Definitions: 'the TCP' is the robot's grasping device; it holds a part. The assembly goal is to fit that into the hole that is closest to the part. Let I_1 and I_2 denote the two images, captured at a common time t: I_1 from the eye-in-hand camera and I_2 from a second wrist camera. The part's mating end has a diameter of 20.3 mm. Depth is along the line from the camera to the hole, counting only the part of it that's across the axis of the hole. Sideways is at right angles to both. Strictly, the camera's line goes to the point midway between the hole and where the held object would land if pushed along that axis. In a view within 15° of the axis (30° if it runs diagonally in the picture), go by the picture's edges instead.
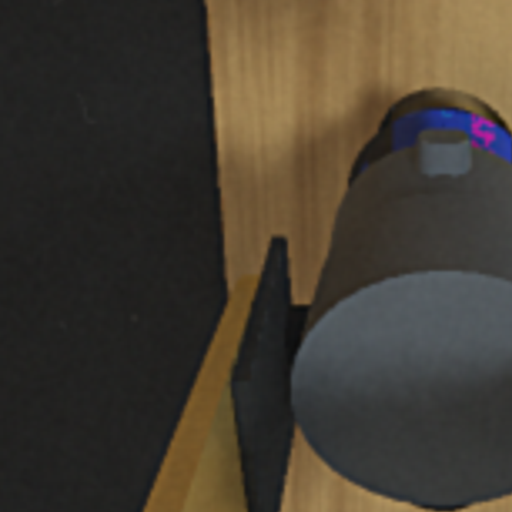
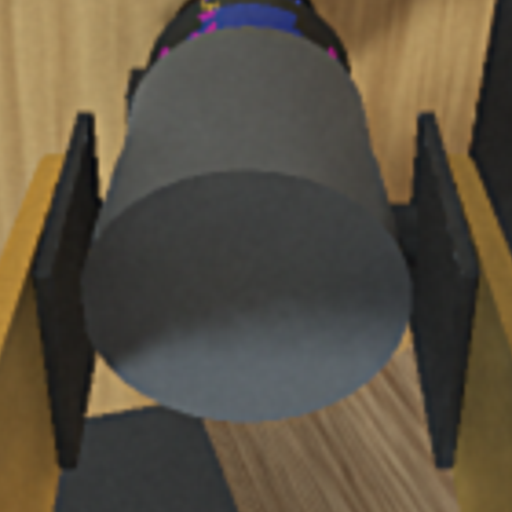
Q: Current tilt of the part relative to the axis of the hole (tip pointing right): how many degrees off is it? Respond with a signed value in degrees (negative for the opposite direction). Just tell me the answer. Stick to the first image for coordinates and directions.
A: -14.1
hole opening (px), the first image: [446, 156]
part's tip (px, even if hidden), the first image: [441, 167]
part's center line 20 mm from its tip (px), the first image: [442, 244]
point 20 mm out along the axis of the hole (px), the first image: [405, 226]
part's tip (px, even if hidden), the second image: [248, 50]
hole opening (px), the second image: [243, 44]
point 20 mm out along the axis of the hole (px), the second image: [287, 124]
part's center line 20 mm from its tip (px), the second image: [247, 136]
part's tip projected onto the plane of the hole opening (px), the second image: [243, 41]
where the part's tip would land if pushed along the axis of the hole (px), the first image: [446, 159]
